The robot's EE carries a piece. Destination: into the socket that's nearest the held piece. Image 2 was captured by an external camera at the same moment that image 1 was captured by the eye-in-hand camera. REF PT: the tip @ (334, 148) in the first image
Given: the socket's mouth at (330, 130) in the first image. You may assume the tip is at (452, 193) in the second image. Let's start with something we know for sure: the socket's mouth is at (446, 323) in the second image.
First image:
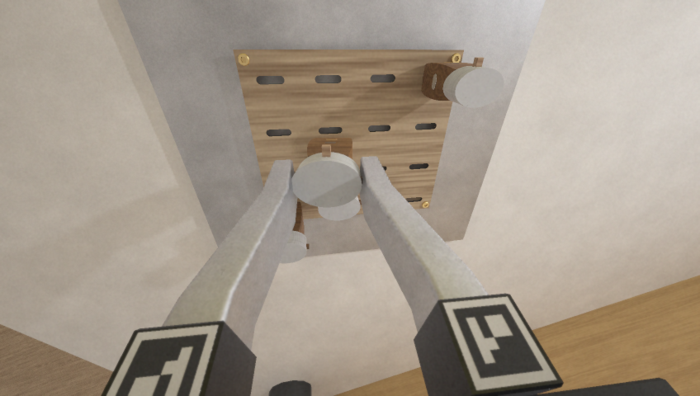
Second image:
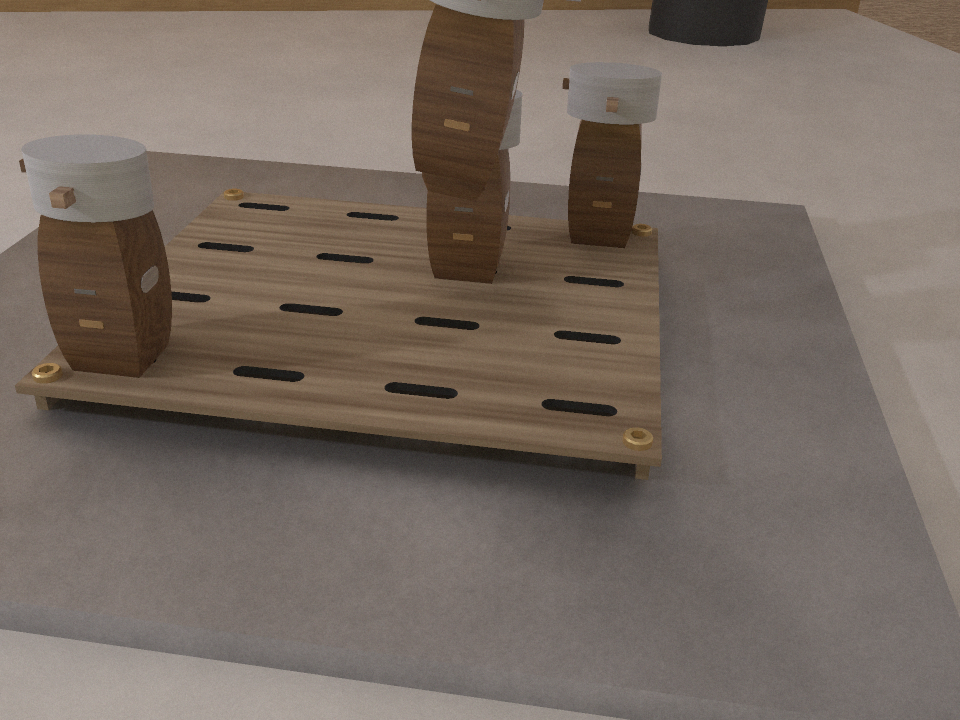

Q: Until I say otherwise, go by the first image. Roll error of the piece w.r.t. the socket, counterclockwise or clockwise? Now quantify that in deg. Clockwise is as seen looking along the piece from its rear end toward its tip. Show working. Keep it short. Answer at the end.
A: Across its tip, its midline runs from (324, 148) to (344, 148)
Matched to the socket, that would run from (324, 148) to (344, 148)
So it's rolled about 0°
So: 0°

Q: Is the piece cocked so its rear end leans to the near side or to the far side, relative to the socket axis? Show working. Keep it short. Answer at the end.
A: Tip at (334, 148)
50 mm back along its center line: (328, 173)
If it were straight, that would be at (344, 186)
The difference has a component of 15.6 px to the near side
At about 1.93 px/mm, that's 15.6 / 1.93 = 8.1 mm
Its rear end leans asin(8.1 / 50) = 9° that way, so its tip points to the far side
So: Near side

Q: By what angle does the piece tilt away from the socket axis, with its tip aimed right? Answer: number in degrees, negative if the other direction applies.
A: 6

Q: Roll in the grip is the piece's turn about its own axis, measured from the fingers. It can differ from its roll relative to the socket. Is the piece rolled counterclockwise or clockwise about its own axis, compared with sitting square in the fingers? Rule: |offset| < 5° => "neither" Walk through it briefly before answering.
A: Across its tip, its midline runs from (324, 148) to (344, 148)
Square in the fingers, that would run from (324, 148) to (344, 148)
So it's rolled about 0°
So: neither

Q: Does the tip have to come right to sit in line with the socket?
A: Yes
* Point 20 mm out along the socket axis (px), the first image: (332, 138)
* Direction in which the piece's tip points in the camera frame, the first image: [-0.01, -0.42, 0.91]
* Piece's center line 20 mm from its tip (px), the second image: (462, 122)
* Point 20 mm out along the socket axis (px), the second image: (448, 257)
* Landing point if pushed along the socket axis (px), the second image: (449, 322)
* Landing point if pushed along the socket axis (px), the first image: (329, 131)
